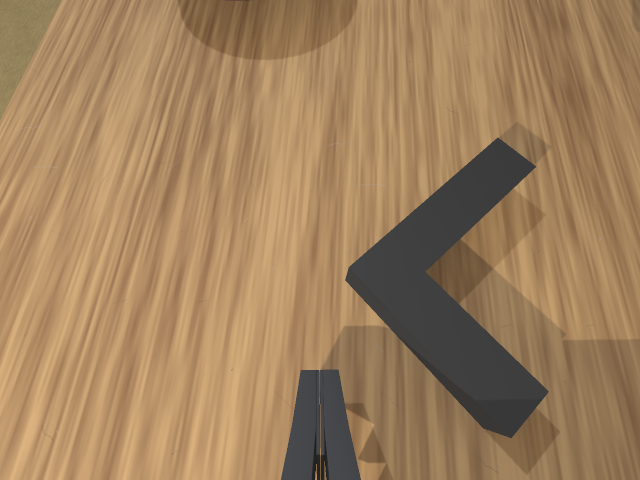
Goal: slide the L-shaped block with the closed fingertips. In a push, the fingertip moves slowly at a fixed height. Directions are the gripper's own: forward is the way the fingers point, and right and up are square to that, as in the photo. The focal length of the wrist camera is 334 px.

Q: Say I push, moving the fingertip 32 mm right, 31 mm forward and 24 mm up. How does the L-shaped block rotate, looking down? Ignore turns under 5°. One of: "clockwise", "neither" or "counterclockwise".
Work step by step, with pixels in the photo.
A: The push goes from (319, 385) to (393, 285).
In the photo, it goes mostly up.
The center of mass is at (444, 267).
The push's line passes left of the center of mass.
Pushing up, left of the center of mass, turns it clockwise.
Answer: clockwise
